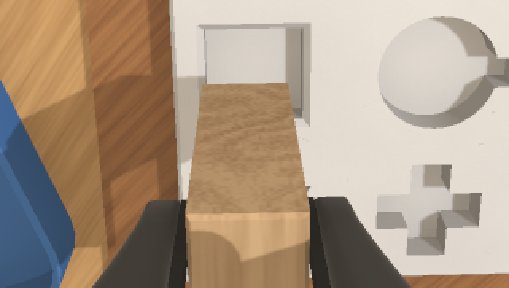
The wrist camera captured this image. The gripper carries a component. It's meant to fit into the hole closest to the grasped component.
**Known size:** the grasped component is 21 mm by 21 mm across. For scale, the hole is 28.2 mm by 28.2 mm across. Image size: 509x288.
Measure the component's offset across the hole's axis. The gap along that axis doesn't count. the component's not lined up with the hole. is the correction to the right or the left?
to the right

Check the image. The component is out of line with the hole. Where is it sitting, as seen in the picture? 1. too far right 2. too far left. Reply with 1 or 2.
2

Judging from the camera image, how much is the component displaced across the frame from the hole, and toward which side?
2.6 mm toward the left

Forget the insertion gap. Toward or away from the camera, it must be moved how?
Toward the camera
